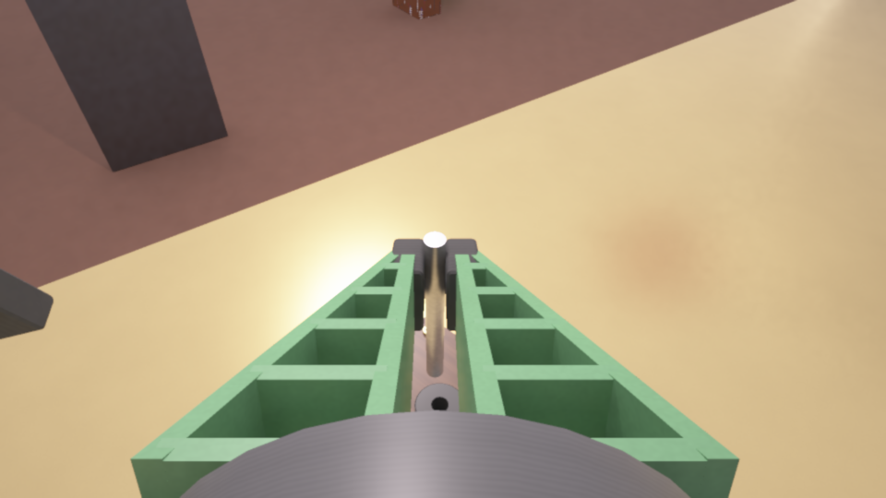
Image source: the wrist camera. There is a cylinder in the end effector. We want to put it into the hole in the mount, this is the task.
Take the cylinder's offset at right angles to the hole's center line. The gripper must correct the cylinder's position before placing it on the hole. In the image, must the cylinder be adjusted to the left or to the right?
To the right
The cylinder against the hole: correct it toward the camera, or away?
toward the camera
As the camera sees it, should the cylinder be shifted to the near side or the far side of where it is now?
the near side
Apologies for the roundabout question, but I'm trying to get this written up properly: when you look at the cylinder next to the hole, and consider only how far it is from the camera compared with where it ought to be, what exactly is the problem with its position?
It's too far from the camera
